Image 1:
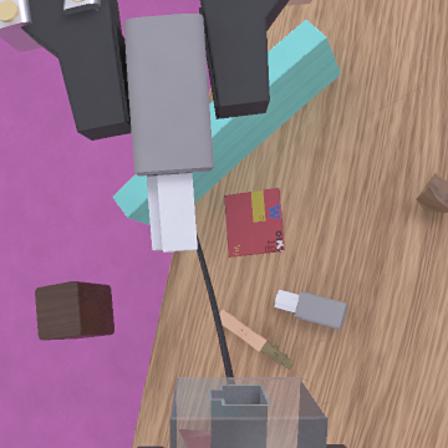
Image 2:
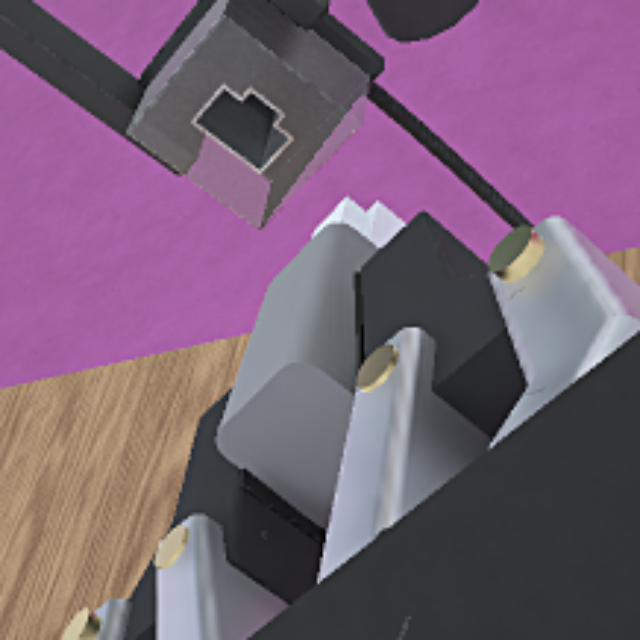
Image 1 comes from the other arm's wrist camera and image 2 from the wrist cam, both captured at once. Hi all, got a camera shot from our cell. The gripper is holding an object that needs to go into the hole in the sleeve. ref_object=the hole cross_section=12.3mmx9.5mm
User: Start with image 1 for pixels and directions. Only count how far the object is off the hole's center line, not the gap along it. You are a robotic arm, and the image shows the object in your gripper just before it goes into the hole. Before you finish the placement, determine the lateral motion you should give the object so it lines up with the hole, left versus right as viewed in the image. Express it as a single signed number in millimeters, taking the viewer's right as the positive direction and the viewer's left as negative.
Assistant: +12.1 mm
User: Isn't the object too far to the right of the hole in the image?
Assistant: No
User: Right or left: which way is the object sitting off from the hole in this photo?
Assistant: left
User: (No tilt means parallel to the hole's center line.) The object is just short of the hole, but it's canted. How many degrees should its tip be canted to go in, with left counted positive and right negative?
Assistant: +4°
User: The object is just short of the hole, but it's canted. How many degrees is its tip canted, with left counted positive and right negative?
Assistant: -4°
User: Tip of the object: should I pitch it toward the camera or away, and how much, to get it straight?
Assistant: Toward, 6°
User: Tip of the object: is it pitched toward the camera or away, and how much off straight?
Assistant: Away, 6°
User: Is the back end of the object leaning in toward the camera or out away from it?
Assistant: toward
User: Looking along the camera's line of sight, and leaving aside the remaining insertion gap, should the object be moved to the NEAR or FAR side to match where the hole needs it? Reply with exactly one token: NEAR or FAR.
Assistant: NEAR
